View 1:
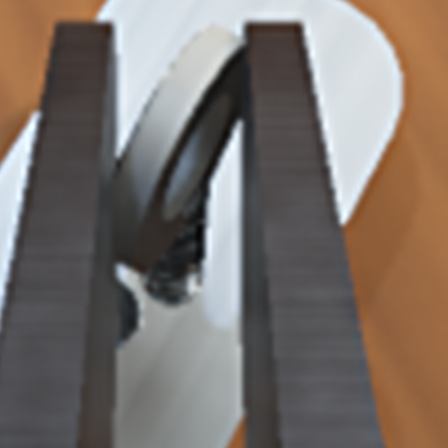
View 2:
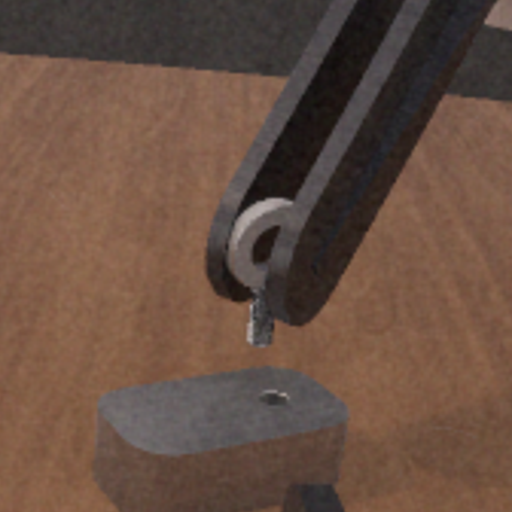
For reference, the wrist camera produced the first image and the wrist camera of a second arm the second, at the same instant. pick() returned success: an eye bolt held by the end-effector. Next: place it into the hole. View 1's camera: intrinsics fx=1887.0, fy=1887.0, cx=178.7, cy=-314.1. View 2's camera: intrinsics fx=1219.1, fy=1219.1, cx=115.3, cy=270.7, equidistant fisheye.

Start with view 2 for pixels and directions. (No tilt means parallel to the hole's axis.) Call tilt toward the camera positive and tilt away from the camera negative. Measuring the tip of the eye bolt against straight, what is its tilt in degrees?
-11°

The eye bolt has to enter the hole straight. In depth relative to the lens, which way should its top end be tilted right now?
Away from the lens

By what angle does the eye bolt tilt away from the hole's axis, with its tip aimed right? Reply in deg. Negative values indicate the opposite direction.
1

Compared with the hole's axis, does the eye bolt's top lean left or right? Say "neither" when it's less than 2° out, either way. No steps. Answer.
neither

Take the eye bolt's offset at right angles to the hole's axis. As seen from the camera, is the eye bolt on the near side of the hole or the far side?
far

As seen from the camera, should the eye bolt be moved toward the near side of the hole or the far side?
near

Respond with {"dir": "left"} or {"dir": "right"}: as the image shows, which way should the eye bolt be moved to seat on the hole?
{"dir": "right"}
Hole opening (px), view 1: x=105, y=312
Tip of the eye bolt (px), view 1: x=171, y=277
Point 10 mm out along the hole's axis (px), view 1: x=115, y=274
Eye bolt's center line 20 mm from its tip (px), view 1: x=179, y=122
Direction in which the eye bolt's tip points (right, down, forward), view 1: [-0.02, 0.66, 0.75]
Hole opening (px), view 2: x=274, y=398
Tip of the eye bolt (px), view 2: x=259, y=341
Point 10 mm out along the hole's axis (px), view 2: x=281, y=340
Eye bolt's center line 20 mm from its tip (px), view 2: x=270, y=227
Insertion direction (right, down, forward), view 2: [-0.06, 0.93, 0.36]
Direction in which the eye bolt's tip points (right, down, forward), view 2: [-0.02, 0.85, 0.52]
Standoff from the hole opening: 8.8 mm
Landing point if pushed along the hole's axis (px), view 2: x=253, y=392
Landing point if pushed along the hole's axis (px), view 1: x=159, y=310

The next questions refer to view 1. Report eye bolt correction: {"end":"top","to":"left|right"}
{"end":"top","to":"right"}

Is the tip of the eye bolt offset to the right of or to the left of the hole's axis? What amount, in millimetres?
Right, 3.6 mm

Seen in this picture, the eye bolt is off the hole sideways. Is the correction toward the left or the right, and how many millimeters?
Toward the left, 3.6 mm
